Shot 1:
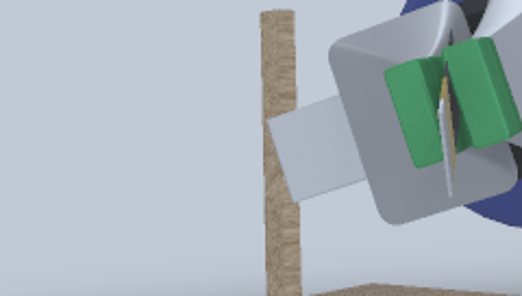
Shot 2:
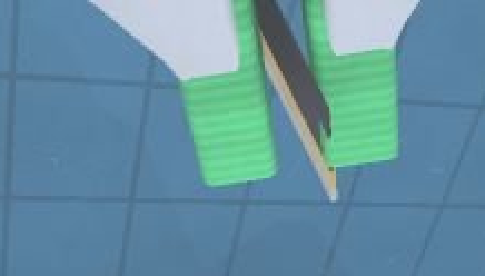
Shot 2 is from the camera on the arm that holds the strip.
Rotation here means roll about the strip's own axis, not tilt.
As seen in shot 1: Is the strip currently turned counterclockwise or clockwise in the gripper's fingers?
Clockwise

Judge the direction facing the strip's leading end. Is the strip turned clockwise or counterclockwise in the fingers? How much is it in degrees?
19° clockwise

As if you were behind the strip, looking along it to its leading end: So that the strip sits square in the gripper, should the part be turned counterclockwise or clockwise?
Clockwise

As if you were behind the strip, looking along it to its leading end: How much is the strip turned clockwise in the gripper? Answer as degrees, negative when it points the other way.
-19
